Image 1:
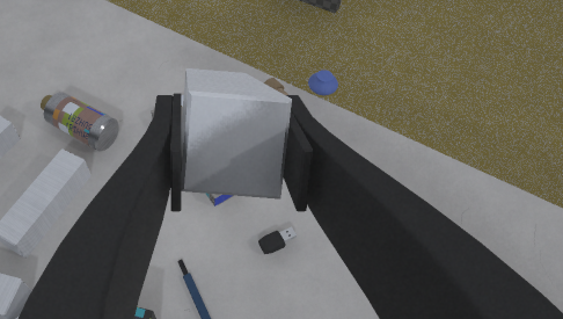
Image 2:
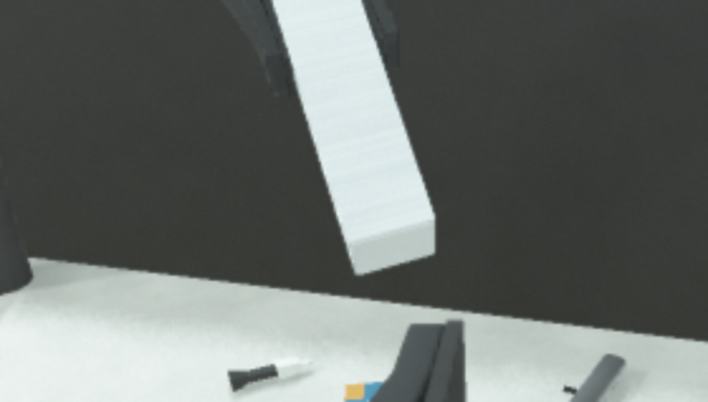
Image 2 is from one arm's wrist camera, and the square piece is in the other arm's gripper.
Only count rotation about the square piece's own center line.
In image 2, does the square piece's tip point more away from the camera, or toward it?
toward
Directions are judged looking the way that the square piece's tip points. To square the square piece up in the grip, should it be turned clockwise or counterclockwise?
counterclockwise
